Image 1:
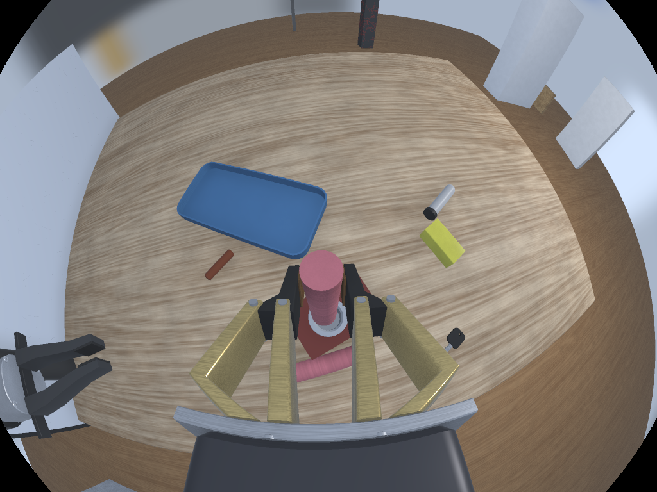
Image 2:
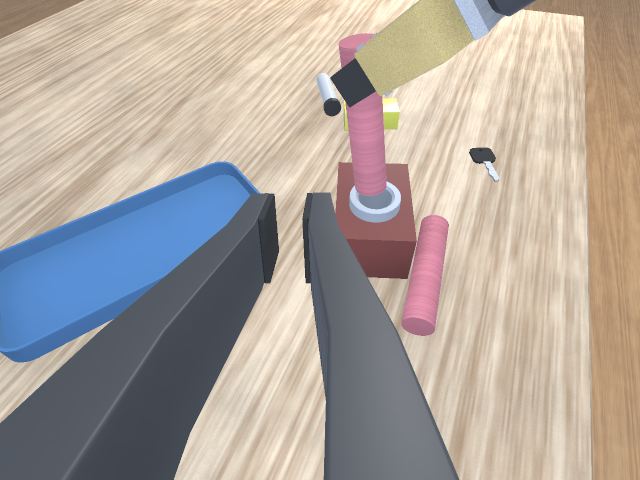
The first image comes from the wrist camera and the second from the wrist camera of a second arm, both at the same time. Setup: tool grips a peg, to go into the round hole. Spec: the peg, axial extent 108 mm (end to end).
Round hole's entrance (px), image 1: (328, 317)
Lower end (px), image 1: (324, 313)
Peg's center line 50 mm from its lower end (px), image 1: (323, 299)
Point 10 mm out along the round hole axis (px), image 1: (328, 316)
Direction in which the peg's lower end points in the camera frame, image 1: [0.00, 0.50, 0.87]
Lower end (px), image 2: (370, 186)
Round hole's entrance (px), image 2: (375, 195)
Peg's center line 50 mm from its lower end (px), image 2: (366, 128)
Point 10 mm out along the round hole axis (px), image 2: (376, 186)
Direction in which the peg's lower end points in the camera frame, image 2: [0.15, 0.71, 0.69]
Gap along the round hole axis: 11.9 mm
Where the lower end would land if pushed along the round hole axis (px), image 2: (369, 197)
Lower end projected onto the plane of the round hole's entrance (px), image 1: (324, 314)
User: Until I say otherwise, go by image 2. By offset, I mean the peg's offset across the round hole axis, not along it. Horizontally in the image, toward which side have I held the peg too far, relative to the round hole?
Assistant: The left.
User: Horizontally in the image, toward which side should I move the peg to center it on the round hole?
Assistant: The right.
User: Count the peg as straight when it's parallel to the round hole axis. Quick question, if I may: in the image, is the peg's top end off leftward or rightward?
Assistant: It is off 8° leftward.
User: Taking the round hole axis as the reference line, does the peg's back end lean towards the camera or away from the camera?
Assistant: Away
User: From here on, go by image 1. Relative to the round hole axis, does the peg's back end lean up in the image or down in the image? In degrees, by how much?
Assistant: Up, 9 degrees
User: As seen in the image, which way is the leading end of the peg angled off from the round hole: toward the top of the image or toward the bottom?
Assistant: bottom
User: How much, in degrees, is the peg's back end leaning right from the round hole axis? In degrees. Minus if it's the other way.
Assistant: 0
